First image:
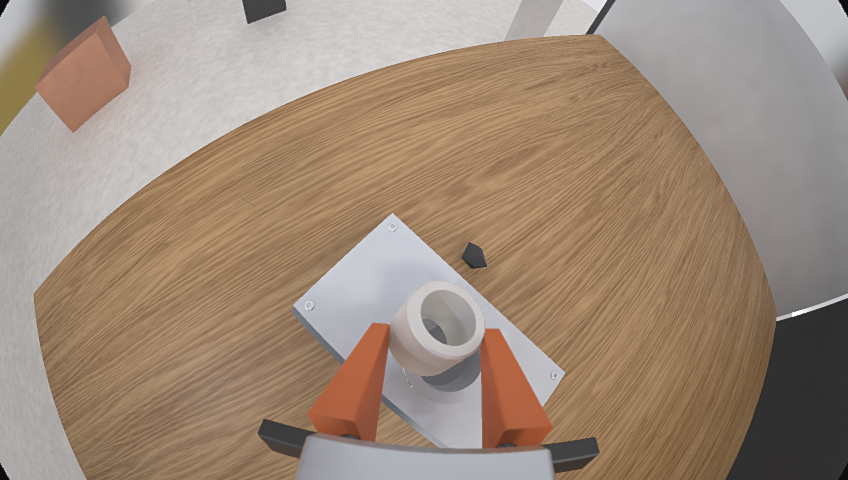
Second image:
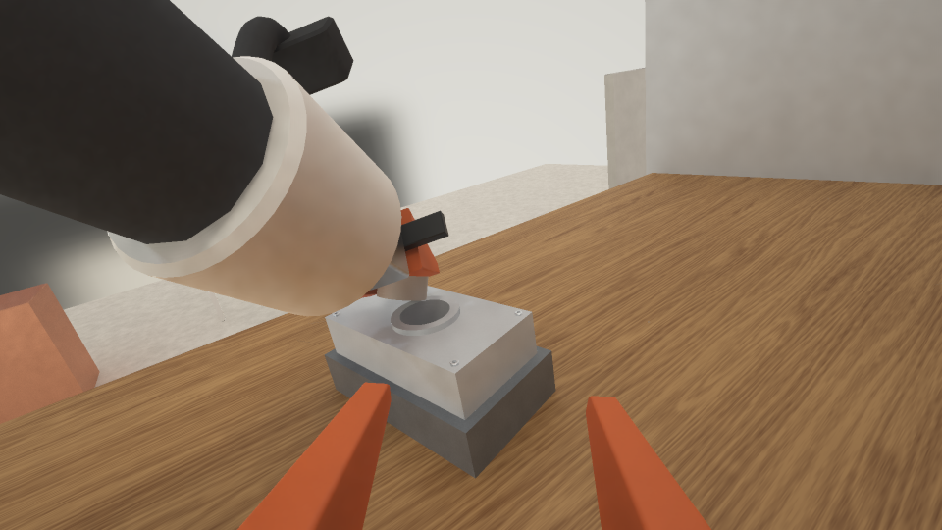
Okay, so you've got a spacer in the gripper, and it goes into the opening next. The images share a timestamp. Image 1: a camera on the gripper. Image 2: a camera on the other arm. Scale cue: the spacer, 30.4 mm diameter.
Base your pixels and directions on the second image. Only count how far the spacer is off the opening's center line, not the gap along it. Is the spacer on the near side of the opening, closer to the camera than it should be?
No
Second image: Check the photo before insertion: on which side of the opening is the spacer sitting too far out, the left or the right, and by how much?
The left, 11.6 mm
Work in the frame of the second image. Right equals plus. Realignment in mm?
11.6 mm
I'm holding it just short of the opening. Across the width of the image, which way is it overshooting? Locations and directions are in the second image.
To the left.
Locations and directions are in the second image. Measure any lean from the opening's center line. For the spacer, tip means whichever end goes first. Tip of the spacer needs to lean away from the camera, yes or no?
Yes
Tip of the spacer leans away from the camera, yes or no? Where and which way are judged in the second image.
No
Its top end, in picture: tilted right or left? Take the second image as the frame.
right
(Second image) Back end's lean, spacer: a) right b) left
a
